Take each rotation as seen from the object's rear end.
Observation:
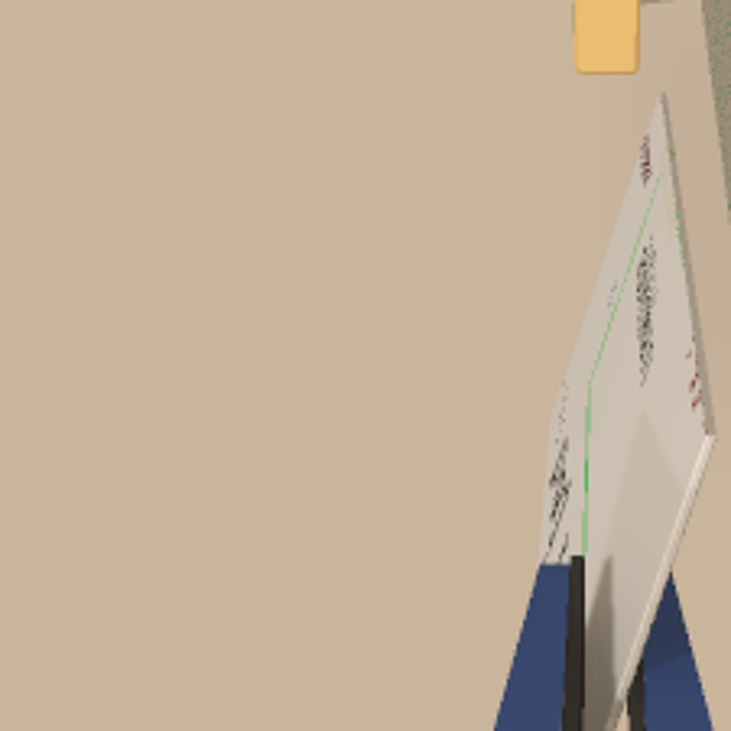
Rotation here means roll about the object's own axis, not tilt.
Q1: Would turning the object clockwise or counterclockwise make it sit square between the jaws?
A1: Counterclockwise
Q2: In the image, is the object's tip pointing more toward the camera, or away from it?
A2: Away
